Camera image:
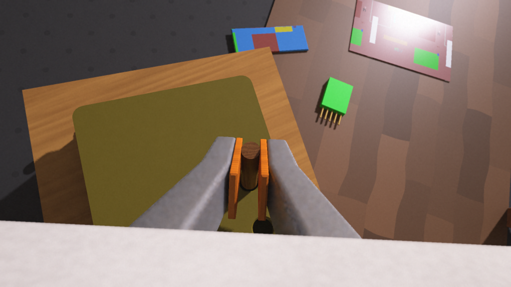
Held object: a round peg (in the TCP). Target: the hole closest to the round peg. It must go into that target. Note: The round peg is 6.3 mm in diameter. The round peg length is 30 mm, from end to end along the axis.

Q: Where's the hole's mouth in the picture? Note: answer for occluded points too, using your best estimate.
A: (249, 180)
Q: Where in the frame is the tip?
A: (249, 181)
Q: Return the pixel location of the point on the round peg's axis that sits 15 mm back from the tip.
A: (249, 167)
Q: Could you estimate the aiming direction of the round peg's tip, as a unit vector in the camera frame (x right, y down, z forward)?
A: [-0.03, 0.44, 0.90]
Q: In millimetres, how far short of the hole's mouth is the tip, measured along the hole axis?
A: 1 mm
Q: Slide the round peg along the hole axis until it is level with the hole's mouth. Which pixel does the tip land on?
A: (248, 182)
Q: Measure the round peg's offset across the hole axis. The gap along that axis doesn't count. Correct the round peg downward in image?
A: No
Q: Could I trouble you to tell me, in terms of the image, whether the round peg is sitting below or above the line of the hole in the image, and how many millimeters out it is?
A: Below, 1 mm
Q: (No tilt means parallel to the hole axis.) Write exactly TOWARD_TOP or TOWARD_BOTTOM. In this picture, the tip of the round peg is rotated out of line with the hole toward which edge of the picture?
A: TOWARD_BOTTOM
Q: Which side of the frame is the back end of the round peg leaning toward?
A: Left
